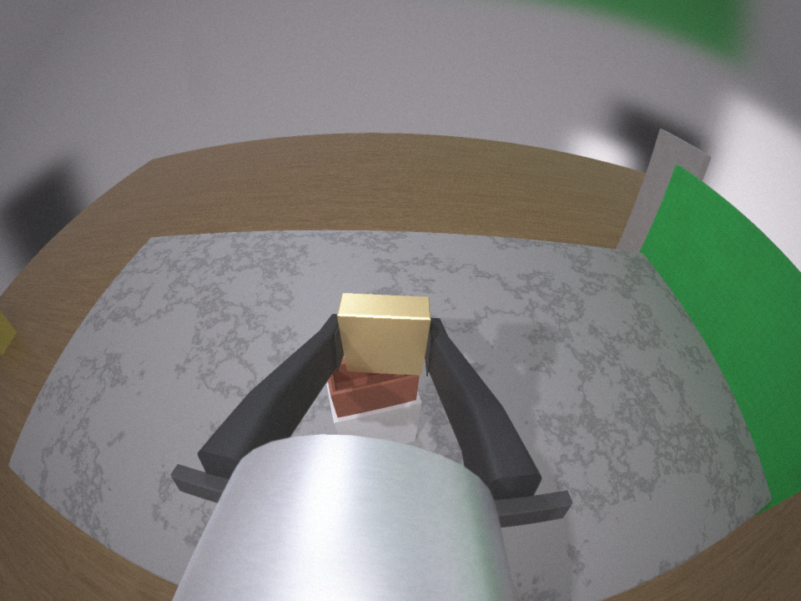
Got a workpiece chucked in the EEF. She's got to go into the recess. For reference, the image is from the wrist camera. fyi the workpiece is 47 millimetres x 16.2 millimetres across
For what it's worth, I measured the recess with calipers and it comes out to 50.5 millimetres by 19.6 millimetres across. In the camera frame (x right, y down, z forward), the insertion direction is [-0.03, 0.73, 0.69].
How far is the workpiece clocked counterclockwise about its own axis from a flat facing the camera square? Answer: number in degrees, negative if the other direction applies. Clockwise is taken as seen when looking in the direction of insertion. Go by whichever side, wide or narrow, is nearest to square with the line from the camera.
-4
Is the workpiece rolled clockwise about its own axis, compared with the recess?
yes
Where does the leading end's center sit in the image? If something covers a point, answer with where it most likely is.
(385, 363)
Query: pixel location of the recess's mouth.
(370, 368)
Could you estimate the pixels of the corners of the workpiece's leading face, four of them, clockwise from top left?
(351, 352), (420, 355), (420, 374), (348, 371)
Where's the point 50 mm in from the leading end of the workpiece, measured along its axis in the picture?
(384, 311)
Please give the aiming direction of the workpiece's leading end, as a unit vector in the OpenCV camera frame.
[-0.03, 0.70, 0.71]
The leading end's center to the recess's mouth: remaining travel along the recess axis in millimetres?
5.7 mm
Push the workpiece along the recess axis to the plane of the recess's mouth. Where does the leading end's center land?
(385, 368)
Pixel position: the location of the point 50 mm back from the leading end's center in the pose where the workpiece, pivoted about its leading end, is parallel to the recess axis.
(384, 308)
